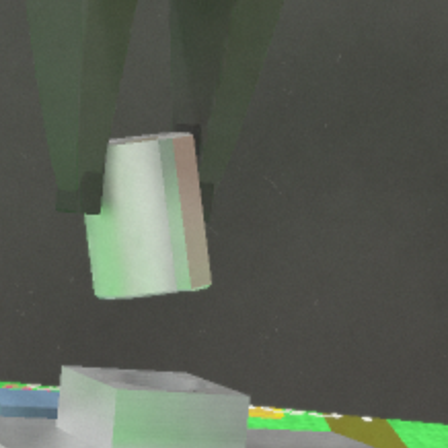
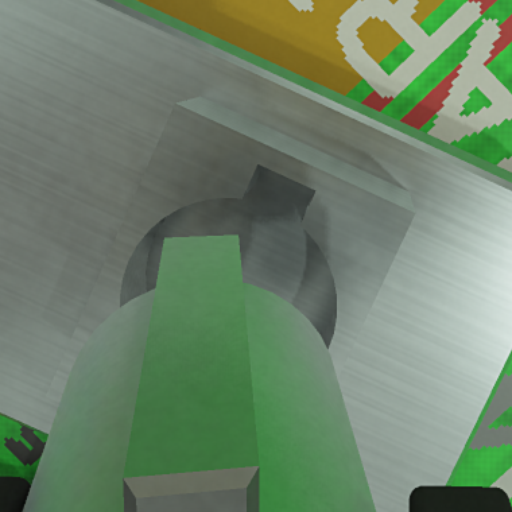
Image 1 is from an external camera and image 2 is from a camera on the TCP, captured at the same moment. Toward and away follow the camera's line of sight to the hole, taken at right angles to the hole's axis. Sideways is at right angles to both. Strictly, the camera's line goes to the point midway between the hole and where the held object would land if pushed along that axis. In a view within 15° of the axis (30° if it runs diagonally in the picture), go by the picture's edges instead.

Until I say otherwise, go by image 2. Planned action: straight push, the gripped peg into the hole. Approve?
No. Swing the gripped peg's back end 12.8° left, pivoting on its leading end. Turn it 24.0° clockwise, as seen from its back end. Shift the gripped peg 2.1 mm left and 1.6 mm to the near side. Then guide it straight in.

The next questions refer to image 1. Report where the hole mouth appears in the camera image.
[153, 380]

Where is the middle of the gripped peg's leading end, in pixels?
[149, 290]

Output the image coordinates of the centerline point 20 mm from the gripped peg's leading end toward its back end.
[138, 197]

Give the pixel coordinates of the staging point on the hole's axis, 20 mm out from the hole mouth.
[162, 287]

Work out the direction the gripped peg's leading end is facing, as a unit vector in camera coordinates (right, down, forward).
[0.12, 0.99, 0.05]

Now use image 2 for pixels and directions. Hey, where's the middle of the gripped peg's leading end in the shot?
[204, 401]

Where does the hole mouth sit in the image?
[228, 305]

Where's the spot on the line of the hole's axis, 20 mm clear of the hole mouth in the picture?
[188, 378]

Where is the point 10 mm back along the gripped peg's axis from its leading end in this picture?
[203, 472]

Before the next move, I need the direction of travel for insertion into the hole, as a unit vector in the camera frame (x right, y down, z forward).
[0.02, -0.07, 1.00]

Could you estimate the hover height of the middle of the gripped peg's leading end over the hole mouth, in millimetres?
19.1

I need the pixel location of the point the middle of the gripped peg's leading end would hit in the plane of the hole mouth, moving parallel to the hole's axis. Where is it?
[238, 326]

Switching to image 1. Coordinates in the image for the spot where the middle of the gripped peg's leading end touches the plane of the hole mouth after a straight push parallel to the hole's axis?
[141, 378]

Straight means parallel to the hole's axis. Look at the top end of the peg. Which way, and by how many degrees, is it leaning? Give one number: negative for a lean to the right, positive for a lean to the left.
+12.5°

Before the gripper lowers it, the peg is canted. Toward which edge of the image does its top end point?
Left
